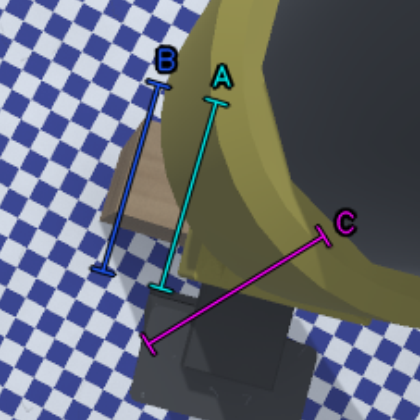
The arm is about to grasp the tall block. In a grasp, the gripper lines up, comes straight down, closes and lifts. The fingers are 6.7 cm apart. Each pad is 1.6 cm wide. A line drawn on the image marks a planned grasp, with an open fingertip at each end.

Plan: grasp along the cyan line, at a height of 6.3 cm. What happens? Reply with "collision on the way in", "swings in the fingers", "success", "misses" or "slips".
success
